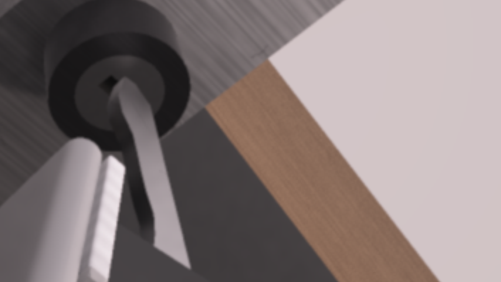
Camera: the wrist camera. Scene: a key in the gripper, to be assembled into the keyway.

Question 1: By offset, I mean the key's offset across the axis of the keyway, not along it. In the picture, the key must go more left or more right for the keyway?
More left
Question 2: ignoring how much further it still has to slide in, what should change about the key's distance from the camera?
make it farther
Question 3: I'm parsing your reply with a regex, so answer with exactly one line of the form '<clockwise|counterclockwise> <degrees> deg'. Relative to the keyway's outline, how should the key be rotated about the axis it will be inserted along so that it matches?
clockwise 6 deg
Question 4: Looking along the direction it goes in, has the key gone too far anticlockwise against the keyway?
Yes
